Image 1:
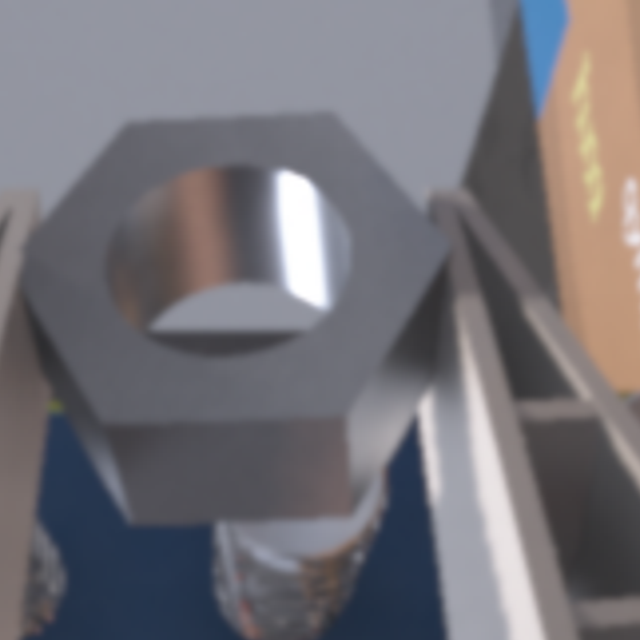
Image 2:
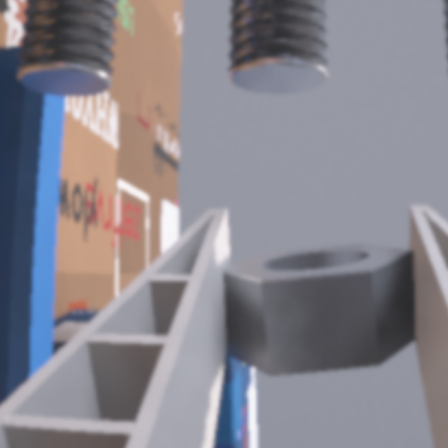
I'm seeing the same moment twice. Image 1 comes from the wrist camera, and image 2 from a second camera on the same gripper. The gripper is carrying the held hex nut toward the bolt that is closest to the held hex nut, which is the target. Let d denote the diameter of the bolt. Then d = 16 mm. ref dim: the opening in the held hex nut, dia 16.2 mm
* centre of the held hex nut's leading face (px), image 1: (243, 370)
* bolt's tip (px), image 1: (300, 477)
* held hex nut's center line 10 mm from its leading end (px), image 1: (231, 289)
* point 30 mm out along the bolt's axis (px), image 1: (317, 371)
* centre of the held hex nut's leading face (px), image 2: (314, 260)
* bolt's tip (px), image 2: (278, 80)
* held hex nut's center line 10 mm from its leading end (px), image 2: (321, 324)
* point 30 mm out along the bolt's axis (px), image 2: (279, 273)
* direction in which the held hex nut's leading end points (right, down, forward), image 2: [-0.10, -0.99, 0.06]
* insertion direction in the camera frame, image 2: [-0.02, -0.95, 0.32]
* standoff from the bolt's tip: 28 mm
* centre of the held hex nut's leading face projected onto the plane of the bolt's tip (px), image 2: (312, 81)
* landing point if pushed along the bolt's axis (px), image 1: (241, 470)
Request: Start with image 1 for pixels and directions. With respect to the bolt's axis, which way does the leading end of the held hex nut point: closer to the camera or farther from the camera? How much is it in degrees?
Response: closer, 14°
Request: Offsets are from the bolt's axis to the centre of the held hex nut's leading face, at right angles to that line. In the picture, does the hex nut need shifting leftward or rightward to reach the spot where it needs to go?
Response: It needs shifting rightward.
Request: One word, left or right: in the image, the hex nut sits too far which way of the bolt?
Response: left
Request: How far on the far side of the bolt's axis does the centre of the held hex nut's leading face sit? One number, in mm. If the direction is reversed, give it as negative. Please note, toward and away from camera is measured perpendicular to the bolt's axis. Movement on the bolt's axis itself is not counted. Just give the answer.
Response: 0
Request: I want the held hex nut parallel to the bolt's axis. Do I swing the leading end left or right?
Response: left
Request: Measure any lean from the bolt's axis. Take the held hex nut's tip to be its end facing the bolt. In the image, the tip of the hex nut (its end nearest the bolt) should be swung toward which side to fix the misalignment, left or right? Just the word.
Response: left
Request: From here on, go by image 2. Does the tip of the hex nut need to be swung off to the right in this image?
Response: Yes.
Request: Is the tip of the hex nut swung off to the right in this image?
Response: No.
